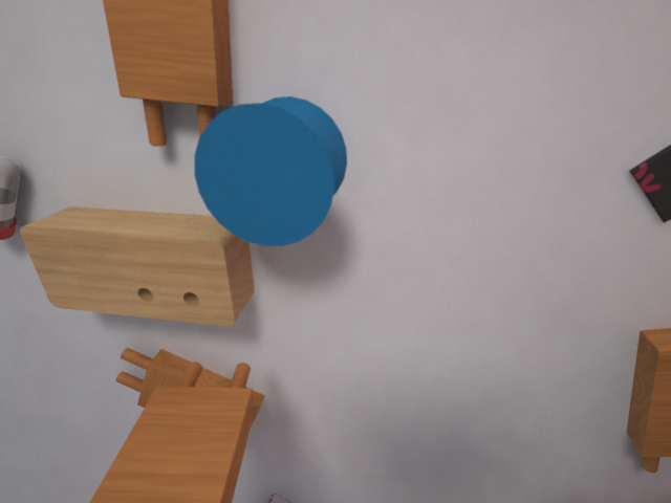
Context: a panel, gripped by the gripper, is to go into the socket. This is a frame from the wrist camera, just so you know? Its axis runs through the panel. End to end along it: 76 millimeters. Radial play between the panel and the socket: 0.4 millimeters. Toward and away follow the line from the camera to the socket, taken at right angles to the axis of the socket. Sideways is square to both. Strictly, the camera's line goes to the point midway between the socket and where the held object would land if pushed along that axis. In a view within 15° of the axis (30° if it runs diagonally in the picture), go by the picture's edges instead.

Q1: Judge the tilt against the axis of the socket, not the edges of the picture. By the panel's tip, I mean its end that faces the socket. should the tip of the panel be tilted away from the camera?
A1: no

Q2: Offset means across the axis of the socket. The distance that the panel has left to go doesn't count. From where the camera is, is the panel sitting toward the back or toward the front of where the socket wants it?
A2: back

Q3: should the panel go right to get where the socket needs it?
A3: no

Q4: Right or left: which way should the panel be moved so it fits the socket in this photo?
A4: left

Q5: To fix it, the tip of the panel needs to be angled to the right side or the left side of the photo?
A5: It needs to be angled to the right side.

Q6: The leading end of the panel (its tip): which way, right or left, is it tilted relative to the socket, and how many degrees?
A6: Left, 6°

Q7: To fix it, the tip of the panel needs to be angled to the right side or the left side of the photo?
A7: It needs to be angled to the right side.
